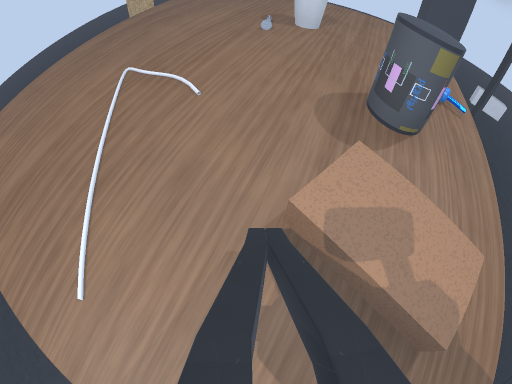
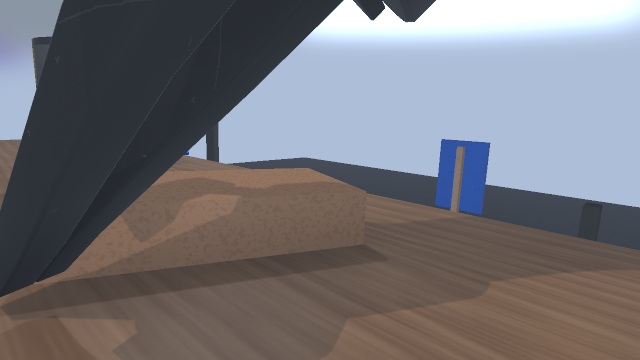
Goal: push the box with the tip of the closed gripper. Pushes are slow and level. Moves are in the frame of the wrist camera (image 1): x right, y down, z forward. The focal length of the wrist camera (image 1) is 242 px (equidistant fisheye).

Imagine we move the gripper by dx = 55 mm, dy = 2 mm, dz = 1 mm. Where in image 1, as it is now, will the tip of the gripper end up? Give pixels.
(353, 237)

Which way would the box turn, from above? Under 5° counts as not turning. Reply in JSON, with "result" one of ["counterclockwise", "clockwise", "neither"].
{"result": "clockwise"}

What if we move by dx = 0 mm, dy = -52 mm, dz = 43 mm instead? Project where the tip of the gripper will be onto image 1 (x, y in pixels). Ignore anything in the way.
(262, 158)

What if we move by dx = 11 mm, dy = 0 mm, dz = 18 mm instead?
(281, 232)

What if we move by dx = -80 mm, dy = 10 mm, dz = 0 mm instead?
(138, 249)

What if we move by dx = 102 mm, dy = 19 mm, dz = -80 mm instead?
(502, 295)
